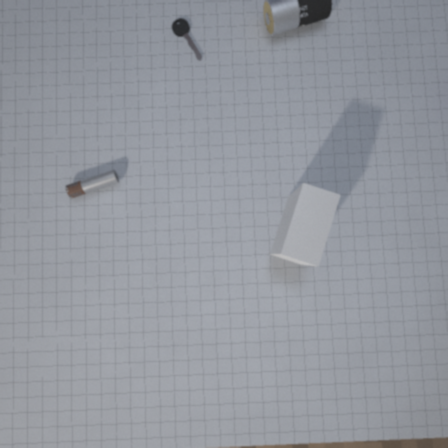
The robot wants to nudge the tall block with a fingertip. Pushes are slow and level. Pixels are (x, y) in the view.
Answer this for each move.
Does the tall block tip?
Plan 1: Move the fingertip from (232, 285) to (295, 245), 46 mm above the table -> No.
